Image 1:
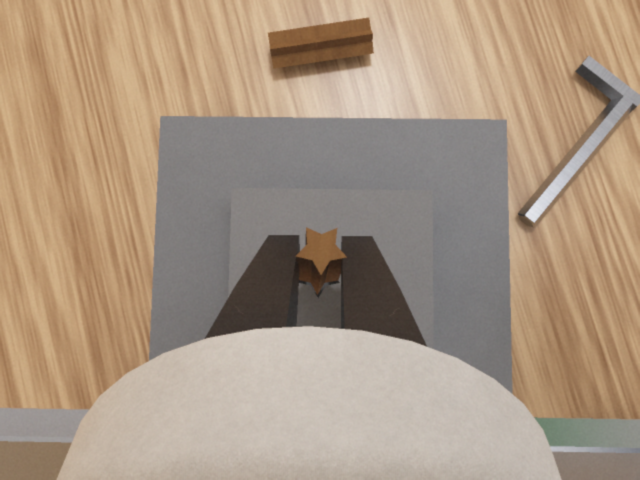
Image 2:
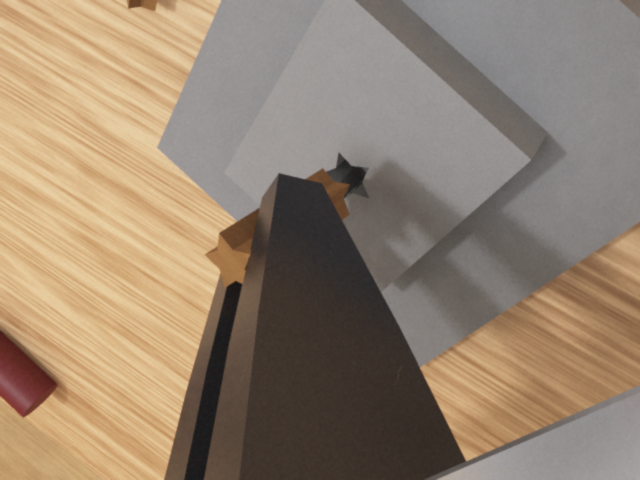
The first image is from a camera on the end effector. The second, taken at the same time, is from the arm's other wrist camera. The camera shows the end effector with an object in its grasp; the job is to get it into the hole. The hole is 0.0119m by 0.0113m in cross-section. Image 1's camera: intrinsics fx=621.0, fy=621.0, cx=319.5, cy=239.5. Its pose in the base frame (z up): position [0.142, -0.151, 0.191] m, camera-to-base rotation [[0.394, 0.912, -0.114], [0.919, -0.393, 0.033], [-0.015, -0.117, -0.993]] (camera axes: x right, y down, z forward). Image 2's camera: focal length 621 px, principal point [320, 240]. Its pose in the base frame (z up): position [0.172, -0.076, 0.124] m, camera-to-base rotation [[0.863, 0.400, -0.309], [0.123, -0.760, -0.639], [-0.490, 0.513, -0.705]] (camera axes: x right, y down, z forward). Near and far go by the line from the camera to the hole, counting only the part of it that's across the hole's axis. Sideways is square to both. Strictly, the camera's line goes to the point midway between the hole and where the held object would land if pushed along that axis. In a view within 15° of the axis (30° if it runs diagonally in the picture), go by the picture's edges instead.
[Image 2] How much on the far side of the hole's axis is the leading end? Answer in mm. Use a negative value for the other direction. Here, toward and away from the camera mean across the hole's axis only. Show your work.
Leading end at [330, 194], hole at [347, 178]
Gap along the axis ≈ 7.4 mm
Pushed straight in, it lands at [346, 178]
Its miss has a component of 0.3 px farther from the camera
Scale that way ≈ 3.65 px/mm
Offset = 0.3 / 3.65 = 0.1 mm
So: 0.1
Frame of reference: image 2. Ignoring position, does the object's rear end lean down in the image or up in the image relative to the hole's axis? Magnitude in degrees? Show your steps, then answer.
Leading end at [330, 194]
30 mm back along its center line: [236, 259]
If it were straight, that would be at [246, 275]
The difference has a component of 18.3 px up in the image
At about 5.9 px/mm, that's 18.3 / 5.9 = 3.1 mm
Its rear end leans asin(3.1 / 30) = 6° that way, so its leading end points down in the image
So: 6° up
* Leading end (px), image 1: [317, 273]
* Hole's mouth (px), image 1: [318, 275]
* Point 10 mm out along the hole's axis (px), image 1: [317, 273]
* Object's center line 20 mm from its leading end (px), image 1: [319, 258]
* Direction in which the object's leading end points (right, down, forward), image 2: [0.54, -0.42, 0.73]
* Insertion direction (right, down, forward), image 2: [0.49, -0.51, 0.70]
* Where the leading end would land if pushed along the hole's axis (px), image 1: [318, 274]
